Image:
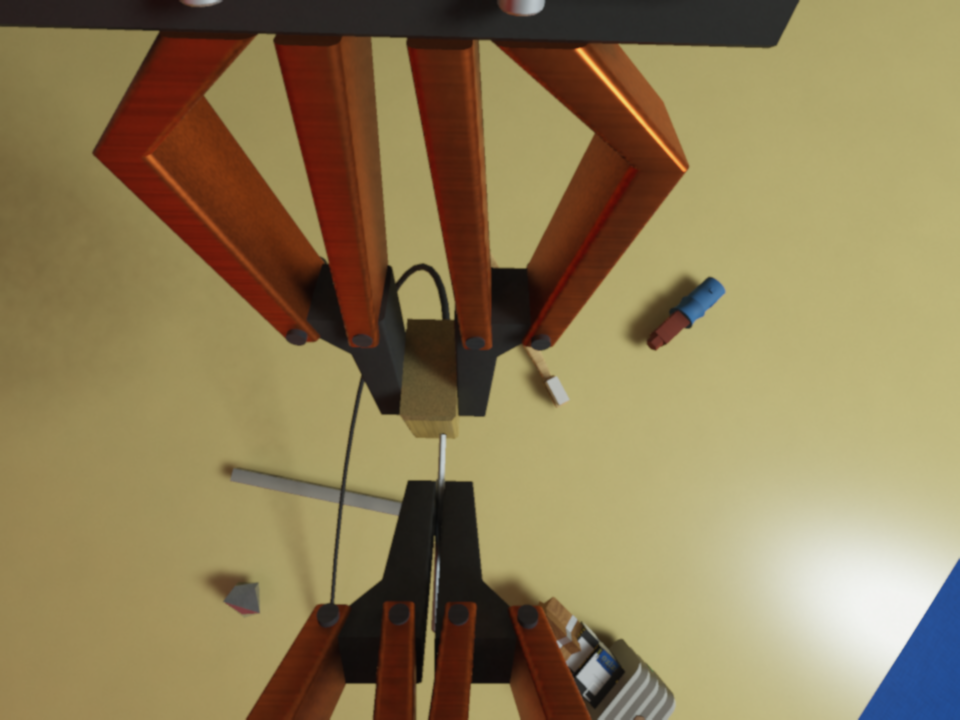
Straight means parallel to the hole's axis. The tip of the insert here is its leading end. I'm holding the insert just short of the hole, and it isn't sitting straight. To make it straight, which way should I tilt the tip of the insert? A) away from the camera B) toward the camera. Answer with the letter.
A

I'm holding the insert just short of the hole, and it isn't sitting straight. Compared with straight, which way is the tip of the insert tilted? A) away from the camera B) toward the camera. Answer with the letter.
B
